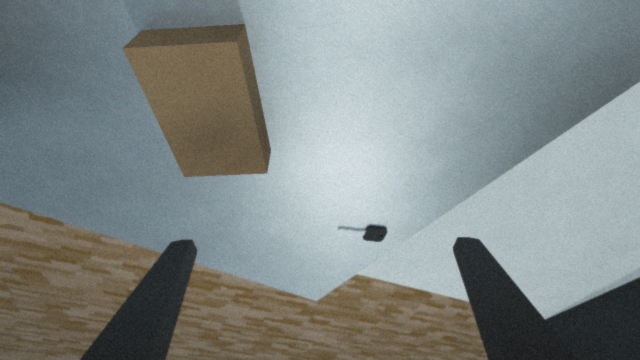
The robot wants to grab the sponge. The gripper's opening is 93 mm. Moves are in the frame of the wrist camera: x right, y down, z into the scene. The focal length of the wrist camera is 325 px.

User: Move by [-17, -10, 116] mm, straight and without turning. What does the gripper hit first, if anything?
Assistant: Nothing

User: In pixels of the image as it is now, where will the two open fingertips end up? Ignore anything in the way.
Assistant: [233, 198] and [363, 197]

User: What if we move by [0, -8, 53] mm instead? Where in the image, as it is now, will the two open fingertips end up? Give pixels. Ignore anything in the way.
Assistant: [233, 208] and [412, 206]

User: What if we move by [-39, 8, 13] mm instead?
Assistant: [108, 258] and [342, 256]

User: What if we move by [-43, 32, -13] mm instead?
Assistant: [44, 353] and [336, 352]

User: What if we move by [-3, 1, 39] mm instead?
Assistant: [220, 230] and [414, 228]
